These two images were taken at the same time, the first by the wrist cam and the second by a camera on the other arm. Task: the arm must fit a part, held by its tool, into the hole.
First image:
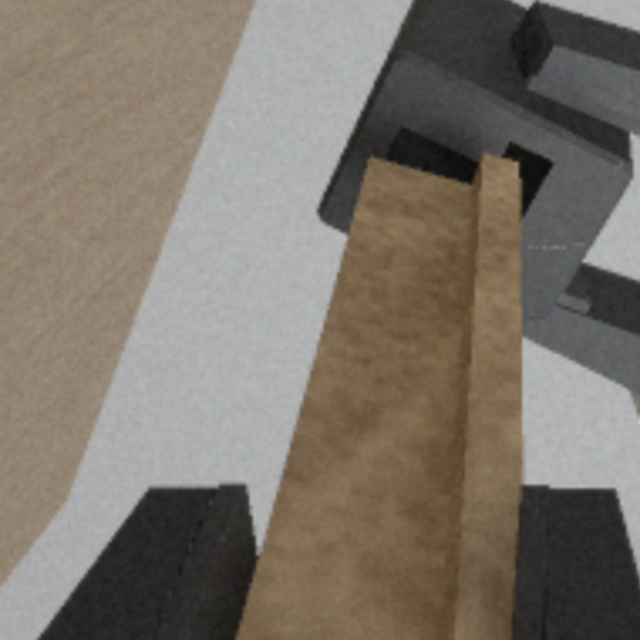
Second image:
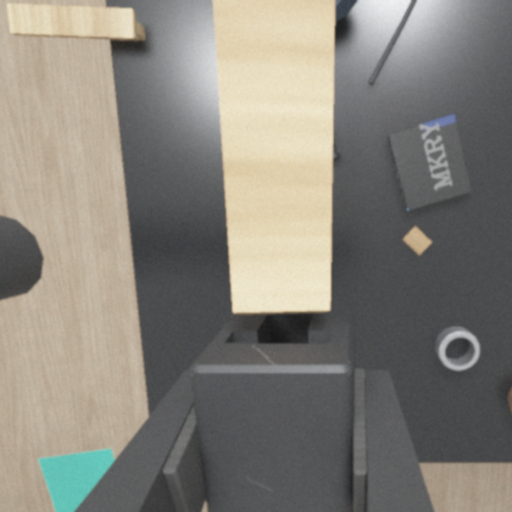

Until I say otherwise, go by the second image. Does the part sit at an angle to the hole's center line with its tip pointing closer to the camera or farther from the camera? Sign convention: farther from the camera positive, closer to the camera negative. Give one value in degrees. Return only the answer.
3
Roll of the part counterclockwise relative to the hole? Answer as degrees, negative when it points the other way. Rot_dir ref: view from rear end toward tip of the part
10
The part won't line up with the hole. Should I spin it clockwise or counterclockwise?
Spin it 10° clockwise.
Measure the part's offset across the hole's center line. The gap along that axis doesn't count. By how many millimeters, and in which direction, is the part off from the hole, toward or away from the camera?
2.5 mm away from the camera
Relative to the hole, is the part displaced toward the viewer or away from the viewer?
Away from the viewer
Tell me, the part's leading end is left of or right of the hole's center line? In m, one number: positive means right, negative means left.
-0.0004
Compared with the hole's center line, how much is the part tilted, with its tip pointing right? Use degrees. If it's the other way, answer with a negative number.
-2
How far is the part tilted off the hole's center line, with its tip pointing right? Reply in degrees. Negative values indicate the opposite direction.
-2
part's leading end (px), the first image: (431, 203)
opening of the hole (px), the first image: (453, 190)
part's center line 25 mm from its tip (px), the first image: (418, 291)
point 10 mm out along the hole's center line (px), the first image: (446, 222)
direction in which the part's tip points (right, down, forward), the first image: [-0.04, -0.49, 0.87]
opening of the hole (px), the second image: (285, 325)
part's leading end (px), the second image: (282, 299)
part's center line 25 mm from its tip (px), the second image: (279, 181)
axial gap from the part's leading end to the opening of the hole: 0.0052 m
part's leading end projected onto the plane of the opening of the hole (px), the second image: (283, 321)
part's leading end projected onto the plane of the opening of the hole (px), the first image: (435, 187)
